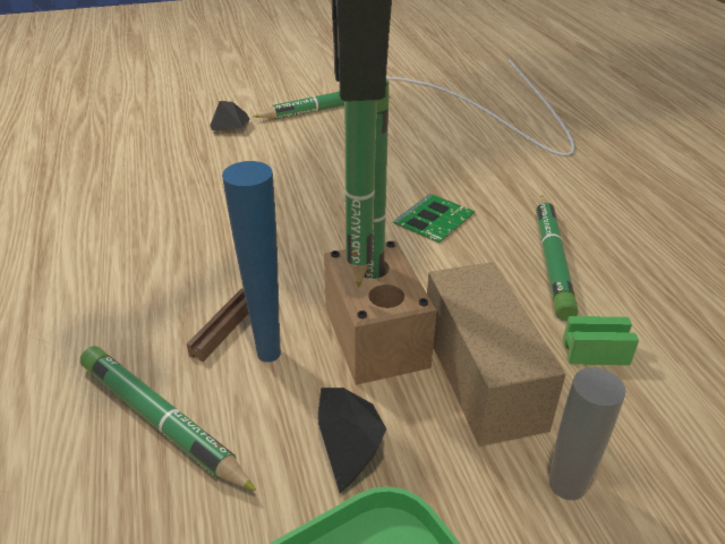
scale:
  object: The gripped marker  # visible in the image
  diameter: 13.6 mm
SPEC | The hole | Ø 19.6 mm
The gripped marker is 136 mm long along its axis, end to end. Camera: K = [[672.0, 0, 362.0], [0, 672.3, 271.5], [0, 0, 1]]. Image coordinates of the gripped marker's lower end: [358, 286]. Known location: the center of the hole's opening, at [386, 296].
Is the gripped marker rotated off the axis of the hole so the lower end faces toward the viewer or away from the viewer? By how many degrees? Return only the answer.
4° away

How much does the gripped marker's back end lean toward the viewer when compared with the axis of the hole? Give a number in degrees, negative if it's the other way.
4

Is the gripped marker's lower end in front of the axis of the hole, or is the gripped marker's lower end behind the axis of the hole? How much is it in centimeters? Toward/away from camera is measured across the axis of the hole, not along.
0.32 cm in front

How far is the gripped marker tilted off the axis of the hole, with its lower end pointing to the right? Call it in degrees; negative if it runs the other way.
-1
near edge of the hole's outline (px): [386, 308]
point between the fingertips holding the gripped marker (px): [359, 87]
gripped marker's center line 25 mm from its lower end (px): [359, 250]
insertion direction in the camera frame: [0.00, 0.78, 0.62]
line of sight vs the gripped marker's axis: 47°

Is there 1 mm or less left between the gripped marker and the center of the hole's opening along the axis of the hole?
no
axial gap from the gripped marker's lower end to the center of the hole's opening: 0.89 cm
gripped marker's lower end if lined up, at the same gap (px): [386, 283]
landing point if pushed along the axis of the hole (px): [358, 299]
